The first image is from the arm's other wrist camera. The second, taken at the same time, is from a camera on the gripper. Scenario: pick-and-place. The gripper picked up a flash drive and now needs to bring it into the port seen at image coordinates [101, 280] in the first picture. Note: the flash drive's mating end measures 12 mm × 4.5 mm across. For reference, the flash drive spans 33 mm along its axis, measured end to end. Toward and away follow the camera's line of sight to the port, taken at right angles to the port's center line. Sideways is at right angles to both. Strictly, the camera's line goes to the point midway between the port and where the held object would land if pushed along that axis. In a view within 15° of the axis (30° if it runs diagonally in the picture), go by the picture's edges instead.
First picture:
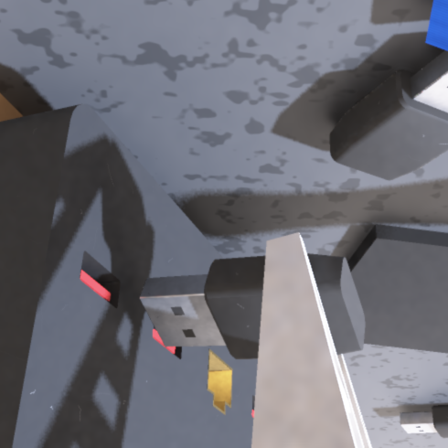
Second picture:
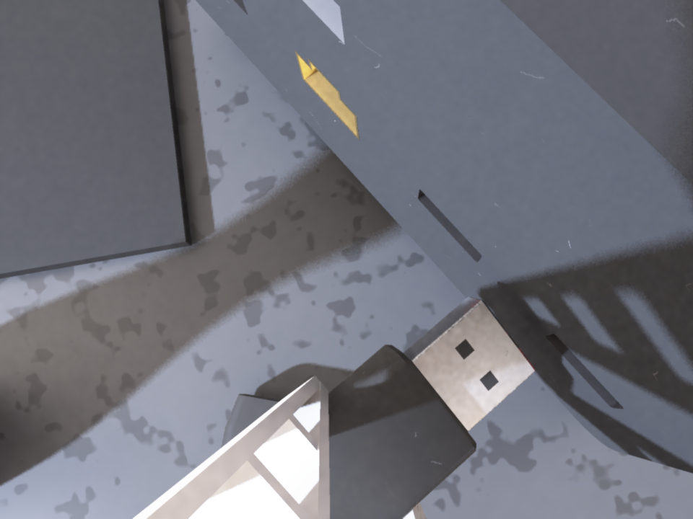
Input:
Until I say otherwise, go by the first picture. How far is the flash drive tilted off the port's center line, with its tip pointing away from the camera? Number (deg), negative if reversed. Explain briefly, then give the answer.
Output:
If it were straight, the flash drive would be seen about 65° from end-on
It's seen about 64° from end-on
Its tail end leans 65 - 64 = 1° towards the camera, so its tip points away from the camera
=> 1
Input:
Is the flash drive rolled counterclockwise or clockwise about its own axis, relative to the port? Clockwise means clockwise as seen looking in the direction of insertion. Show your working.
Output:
Across its tip, its midline runs from [151, 323] to [158, 302]
Matched to the port, that would run from [153, 326] to [156, 299]
So it's rolled about 21° clockwise
=> clockwise
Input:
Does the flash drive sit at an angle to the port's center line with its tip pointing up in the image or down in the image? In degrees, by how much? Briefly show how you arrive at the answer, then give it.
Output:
Tip at [155, 312]
30 mm back along its center line: [335, 304]
If it were straight, that would be at [335, 296]
The difference has a component of 8.7 px down in the image
At about 6.89 px/mm, that's 8.7 / 6.89 = 1.3 mm
Its tail end leans asin(1.3 / 30) = 2° that way, so its tip points up in the image
=> 2° up
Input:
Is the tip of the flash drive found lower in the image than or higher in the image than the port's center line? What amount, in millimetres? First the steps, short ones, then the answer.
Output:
Tip at [155, 312], port at [101, 280]
Gap along the axis ≈ 4.7 mm
Pushed straight in, it lands at [129, 315]
Its miss has a component of 37.7 px down in the image
Scale that way ≈ 6.28 px/mm
Offset = 37.7 / 6.28 = 6.0 mm
=> 6.0 mm lower
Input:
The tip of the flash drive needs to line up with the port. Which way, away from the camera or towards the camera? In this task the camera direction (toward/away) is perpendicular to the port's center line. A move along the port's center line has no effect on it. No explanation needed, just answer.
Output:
towards
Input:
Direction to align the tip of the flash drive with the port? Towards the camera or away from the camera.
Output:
towards
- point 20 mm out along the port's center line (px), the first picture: [218, 266]
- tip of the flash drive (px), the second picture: [502, 332]
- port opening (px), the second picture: [583, 371]
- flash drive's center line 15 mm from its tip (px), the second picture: [415, 409]
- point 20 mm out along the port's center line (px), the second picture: [468, 475]
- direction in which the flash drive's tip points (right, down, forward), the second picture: [0.76, -0.63, 0.13]
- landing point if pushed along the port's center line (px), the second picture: [529, 308]
